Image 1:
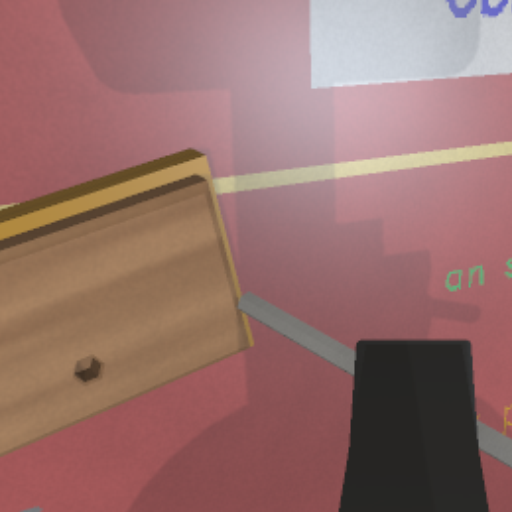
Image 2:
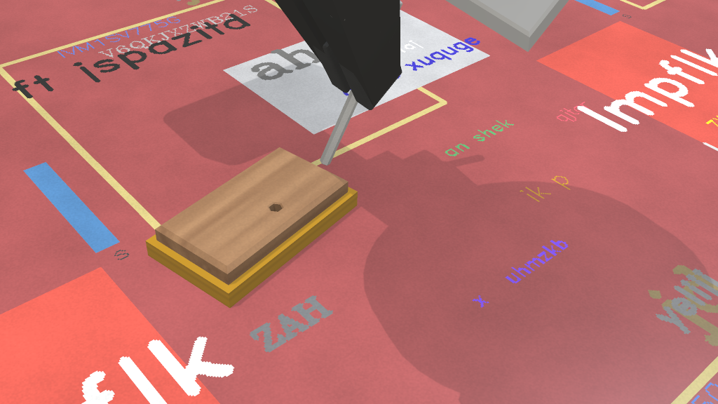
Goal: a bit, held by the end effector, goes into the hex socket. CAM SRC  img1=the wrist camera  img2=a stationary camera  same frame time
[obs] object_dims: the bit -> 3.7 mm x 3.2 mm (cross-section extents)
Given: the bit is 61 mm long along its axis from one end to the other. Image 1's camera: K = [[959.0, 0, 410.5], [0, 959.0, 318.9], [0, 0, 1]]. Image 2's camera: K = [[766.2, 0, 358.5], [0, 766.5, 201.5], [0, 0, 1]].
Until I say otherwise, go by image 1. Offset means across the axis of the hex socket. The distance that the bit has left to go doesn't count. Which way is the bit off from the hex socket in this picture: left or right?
right
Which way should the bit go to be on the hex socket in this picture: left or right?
left
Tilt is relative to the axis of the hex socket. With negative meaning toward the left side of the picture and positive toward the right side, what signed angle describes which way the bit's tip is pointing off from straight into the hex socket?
-17°
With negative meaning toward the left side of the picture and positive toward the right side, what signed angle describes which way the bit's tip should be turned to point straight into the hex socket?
+17°
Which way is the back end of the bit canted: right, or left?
It's canted right.
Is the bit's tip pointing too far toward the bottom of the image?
No
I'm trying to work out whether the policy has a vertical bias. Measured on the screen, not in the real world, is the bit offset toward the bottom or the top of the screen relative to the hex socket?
Top
